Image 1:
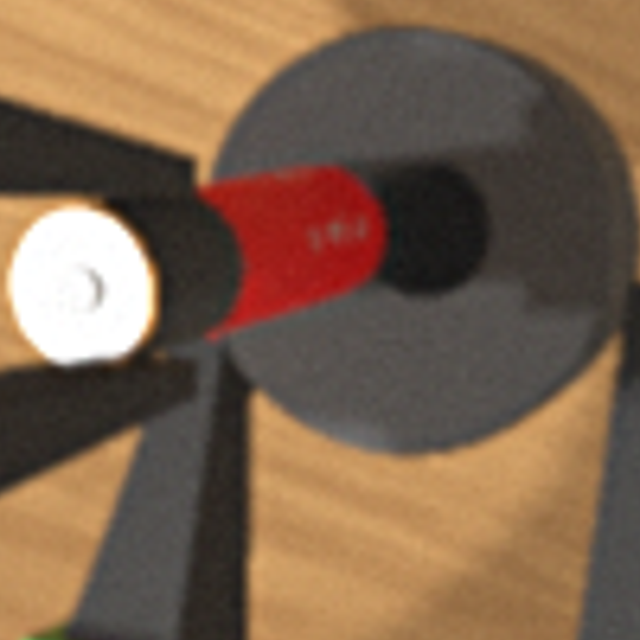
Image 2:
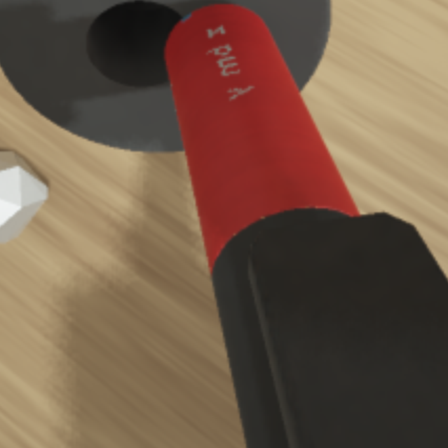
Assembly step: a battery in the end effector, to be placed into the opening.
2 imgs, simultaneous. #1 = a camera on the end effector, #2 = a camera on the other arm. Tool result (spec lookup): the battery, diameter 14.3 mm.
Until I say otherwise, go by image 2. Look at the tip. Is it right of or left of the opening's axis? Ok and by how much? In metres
Right, 0.010 m
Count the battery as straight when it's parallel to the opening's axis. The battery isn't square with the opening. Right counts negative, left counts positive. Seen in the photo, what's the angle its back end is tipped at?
-6°
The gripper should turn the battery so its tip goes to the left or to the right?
So the tip goes to the right.
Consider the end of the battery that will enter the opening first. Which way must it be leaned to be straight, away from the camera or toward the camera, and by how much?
Toward the camera, 4°
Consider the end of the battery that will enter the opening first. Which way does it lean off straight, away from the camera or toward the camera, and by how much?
Away from the camera, 4°
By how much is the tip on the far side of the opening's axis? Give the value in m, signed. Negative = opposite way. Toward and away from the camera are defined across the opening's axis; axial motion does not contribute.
-0.001
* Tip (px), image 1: [324, 230]
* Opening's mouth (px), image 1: [422, 228]
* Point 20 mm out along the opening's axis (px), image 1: [369, 237]
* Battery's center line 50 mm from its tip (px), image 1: [79, 289]
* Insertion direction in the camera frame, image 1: [0.38, -0.02, 0.93]
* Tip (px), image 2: [217, 48]
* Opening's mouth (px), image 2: [140, 45]
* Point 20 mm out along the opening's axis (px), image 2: [136, 159]
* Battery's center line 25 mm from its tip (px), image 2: [267, 193]
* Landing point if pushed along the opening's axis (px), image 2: [216, 38]
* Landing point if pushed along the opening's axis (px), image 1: [330, 229]
